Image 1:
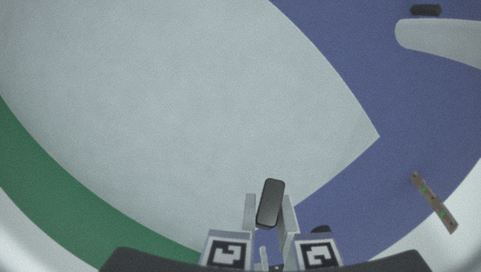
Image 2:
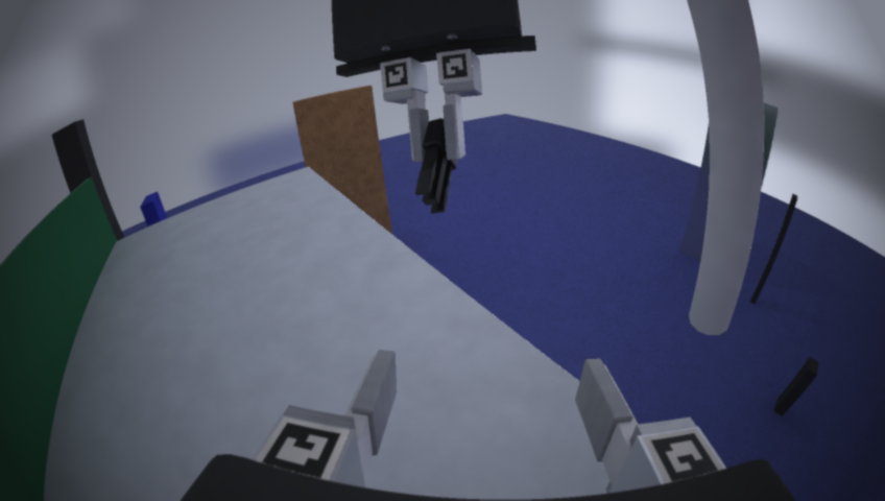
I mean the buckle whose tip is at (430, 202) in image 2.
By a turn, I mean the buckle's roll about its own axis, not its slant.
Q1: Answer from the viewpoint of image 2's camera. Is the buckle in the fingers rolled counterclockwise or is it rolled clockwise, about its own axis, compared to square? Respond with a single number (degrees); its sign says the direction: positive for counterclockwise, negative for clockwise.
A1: +11

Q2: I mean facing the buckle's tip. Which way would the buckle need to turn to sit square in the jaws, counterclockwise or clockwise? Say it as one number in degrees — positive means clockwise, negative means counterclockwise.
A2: +11

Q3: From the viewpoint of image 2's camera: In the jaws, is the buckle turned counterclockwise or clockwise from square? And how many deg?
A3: Counterclockwise, 11°
